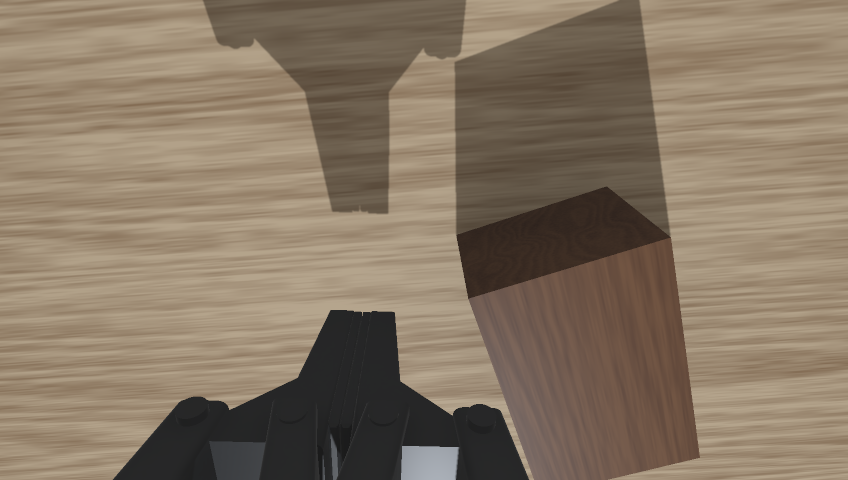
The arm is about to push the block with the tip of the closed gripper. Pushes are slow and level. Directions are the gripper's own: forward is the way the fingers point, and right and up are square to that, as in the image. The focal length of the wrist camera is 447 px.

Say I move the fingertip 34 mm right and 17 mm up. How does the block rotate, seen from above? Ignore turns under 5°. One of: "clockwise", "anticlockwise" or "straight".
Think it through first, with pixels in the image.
The push goes from [363, 347] to [520, 289].
In the image, it goes mostly right.
The center of mass is at [573, 341]. Projected to the push's height, it's at [585, 366].
The push's line passes above the center of mass.
Pushing right, above the center of mass, turns it clockwise.
Answer: clockwise

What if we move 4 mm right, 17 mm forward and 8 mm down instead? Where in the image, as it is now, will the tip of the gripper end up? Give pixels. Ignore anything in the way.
[383, 332]
